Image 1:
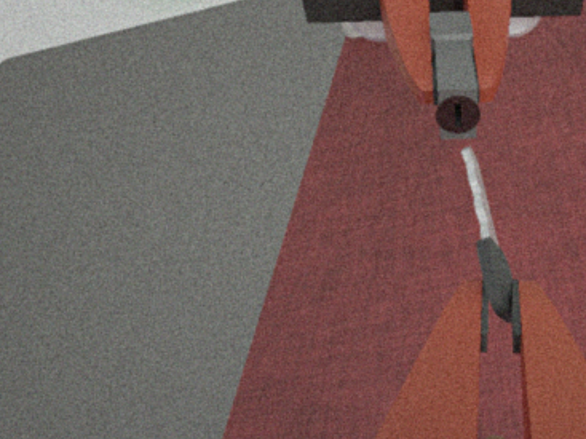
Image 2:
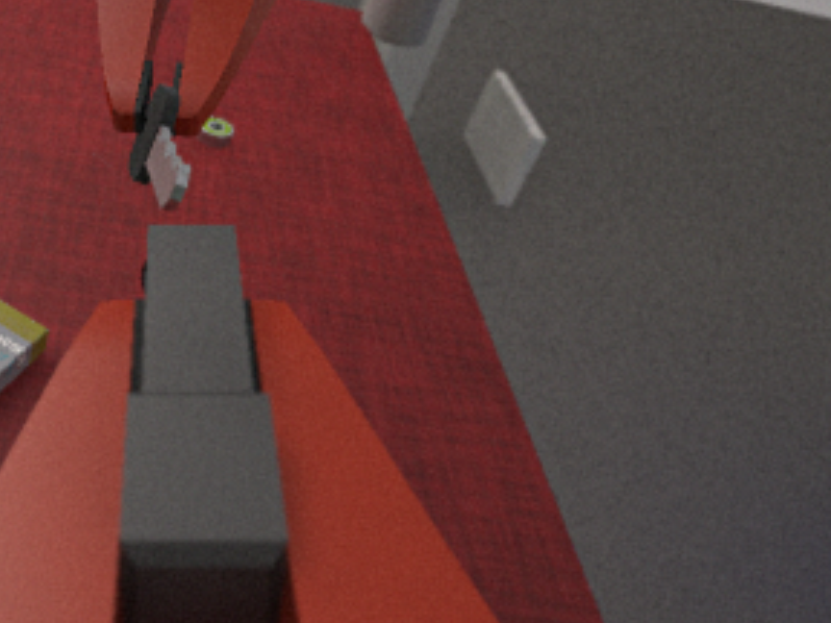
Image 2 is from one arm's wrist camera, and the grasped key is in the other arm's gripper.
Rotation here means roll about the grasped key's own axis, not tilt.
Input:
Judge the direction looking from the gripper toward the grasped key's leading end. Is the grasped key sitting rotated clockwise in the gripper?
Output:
No
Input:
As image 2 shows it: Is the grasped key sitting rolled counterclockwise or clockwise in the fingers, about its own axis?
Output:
Clockwise
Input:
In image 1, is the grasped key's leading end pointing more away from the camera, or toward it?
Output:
Away
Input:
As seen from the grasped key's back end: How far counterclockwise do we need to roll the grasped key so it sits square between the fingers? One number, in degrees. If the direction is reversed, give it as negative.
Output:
-19
